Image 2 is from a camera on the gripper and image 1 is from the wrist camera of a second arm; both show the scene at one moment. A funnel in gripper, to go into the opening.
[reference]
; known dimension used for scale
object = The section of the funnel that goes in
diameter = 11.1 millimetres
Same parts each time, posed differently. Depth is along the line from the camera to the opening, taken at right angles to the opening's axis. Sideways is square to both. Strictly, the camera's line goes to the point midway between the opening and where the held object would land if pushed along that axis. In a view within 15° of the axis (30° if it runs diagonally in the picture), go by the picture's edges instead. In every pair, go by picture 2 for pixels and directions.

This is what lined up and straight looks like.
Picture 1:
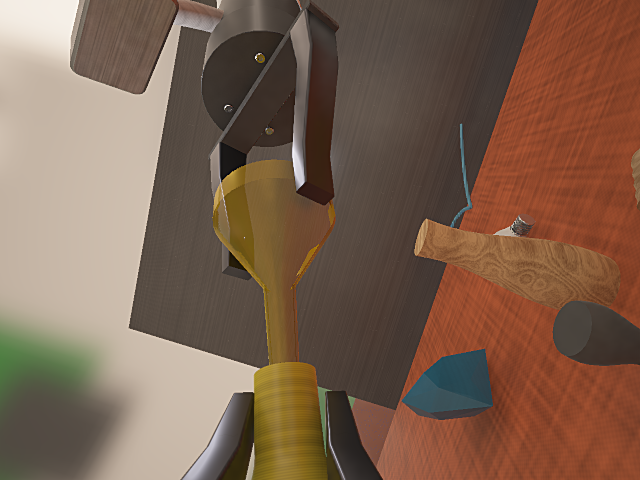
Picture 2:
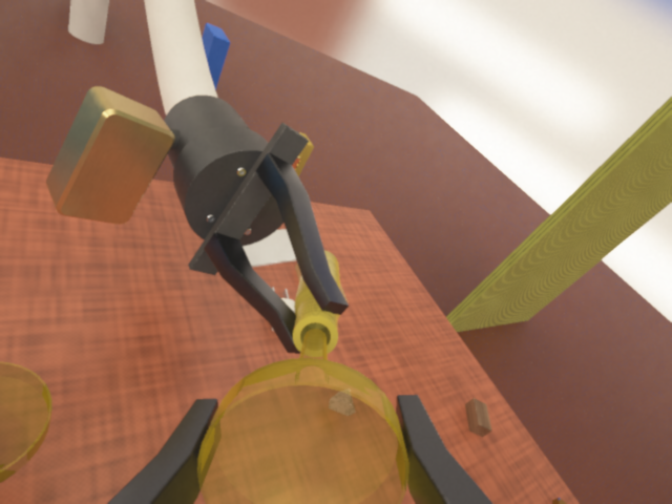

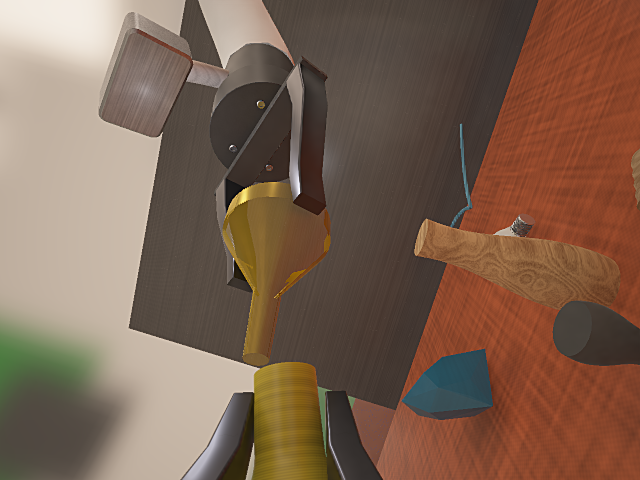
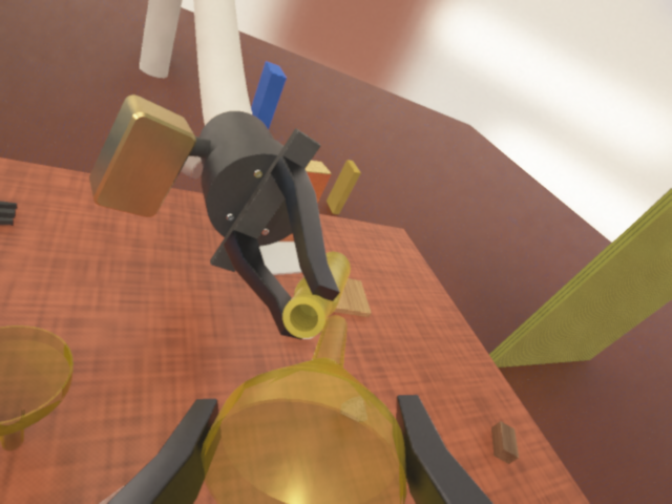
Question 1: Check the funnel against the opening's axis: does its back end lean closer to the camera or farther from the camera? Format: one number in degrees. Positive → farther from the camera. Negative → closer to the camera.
10.4
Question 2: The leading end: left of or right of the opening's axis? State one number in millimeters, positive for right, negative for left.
13.1
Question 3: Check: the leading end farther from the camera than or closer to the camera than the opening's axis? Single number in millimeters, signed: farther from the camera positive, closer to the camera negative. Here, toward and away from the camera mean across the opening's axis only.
-7.1

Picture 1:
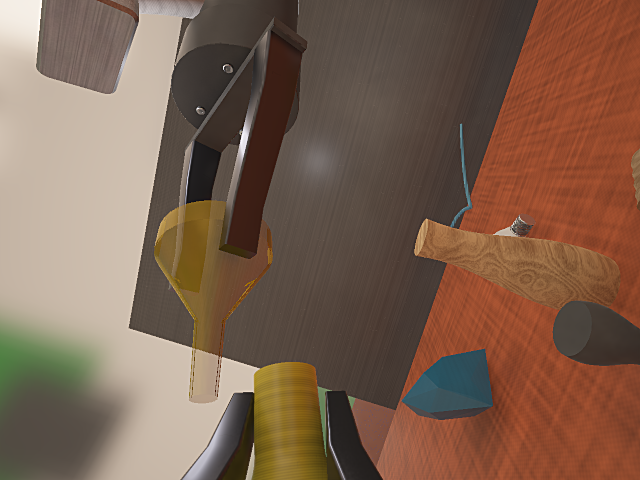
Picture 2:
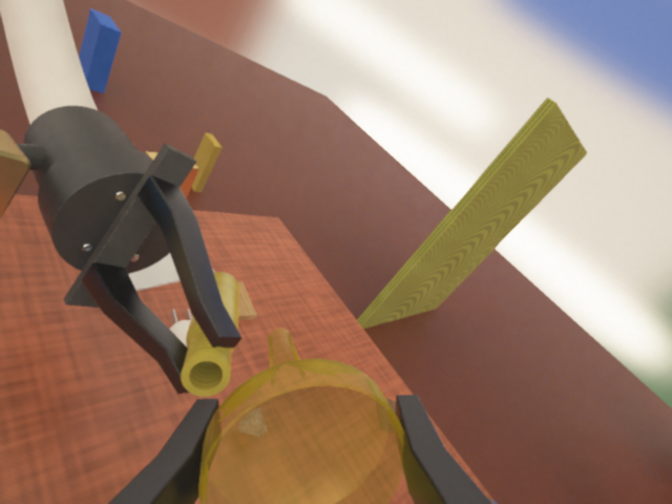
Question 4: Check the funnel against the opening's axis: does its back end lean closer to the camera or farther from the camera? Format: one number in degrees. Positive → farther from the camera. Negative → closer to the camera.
1.1
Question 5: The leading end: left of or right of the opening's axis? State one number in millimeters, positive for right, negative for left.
27.7
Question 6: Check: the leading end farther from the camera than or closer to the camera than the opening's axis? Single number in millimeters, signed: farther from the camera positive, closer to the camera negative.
-14.4

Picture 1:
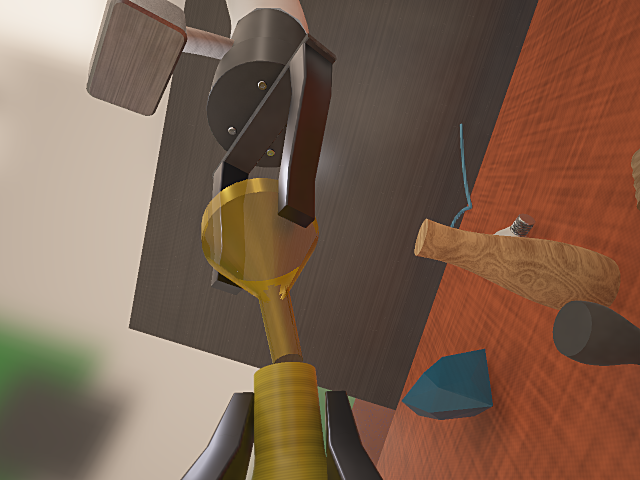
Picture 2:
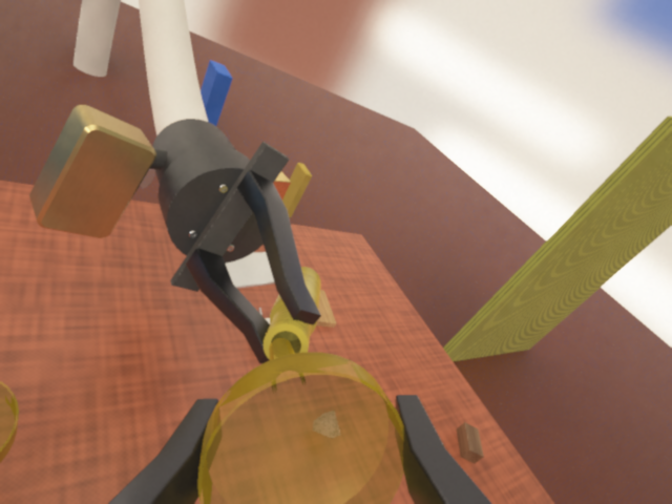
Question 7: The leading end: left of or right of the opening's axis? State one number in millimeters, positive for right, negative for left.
-1.8
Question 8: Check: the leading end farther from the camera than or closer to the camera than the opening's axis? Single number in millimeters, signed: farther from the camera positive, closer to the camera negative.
0.7
